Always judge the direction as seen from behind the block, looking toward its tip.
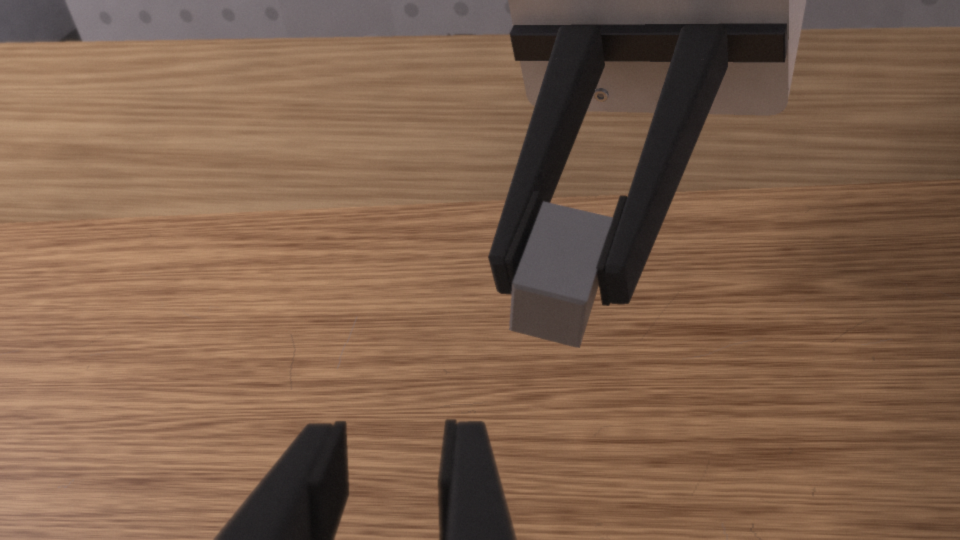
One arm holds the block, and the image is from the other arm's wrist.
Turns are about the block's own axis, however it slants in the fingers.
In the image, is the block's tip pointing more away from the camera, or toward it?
toward

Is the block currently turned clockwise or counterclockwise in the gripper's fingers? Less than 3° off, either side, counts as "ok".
counterclockwise
